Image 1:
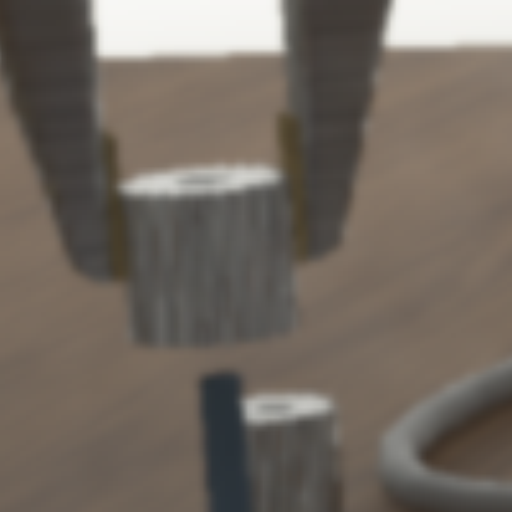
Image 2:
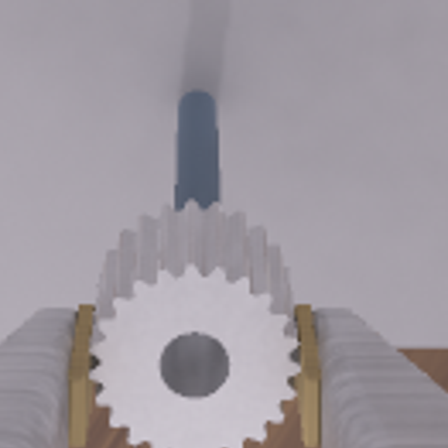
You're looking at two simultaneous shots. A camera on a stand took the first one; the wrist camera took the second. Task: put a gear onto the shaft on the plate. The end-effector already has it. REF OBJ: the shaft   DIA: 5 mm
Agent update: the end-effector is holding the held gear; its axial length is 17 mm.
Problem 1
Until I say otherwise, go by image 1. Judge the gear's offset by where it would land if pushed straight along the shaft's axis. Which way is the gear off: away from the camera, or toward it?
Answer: away

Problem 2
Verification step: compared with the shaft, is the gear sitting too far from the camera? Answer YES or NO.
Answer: YES

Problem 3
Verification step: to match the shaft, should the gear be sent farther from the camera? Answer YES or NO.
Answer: NO
